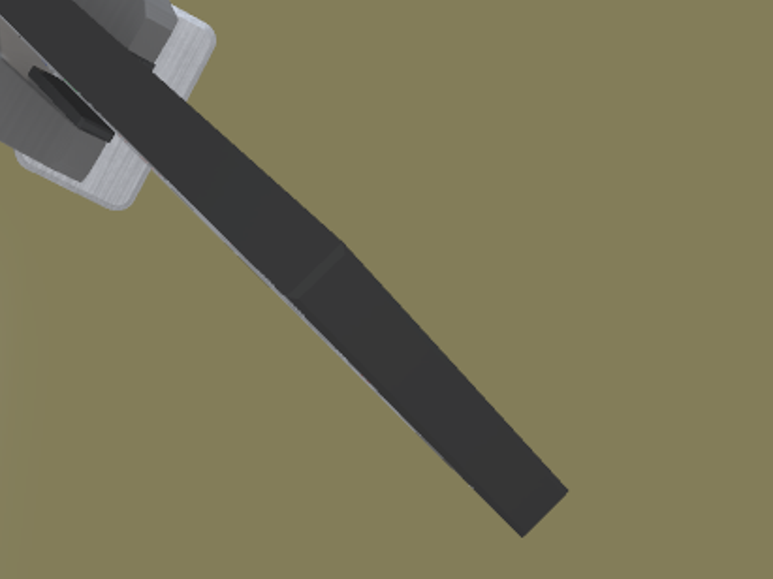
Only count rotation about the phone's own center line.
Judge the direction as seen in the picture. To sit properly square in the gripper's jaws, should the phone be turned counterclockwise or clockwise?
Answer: Counterclockwise
